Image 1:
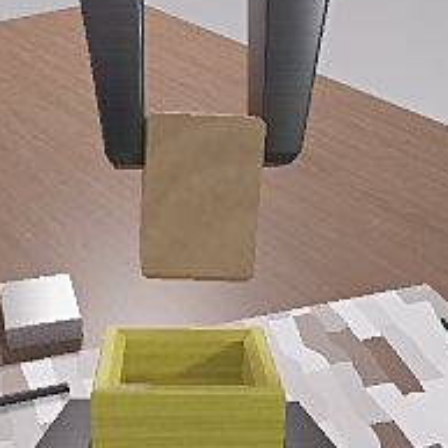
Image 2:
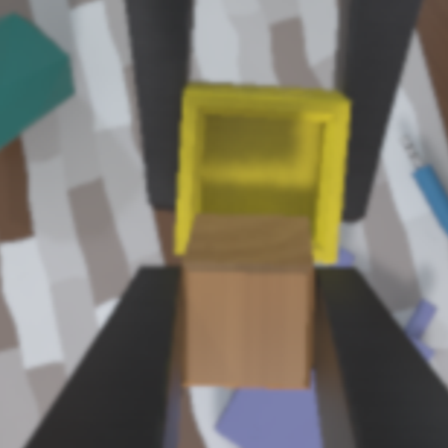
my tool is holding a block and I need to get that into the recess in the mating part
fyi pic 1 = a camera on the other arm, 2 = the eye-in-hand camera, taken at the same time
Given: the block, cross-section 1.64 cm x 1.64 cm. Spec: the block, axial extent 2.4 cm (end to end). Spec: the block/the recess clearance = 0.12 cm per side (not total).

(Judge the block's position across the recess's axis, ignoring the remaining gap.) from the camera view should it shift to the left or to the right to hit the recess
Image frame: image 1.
to the left
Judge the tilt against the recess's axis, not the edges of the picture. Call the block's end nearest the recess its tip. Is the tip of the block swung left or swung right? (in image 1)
It's swung left.
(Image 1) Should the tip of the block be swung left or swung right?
It should be swung right.
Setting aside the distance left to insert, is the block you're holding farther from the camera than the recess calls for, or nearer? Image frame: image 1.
Farther
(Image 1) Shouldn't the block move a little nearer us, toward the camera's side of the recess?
Yes
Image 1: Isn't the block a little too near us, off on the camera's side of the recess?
No
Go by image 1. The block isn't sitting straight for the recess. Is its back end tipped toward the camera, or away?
Away
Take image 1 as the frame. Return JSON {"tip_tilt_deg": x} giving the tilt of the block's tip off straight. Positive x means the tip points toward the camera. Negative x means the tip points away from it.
{"tip_tilt_deg": 3}
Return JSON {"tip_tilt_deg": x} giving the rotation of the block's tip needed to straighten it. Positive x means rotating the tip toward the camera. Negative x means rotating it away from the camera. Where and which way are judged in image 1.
{"tip_tilt_deg": -3}
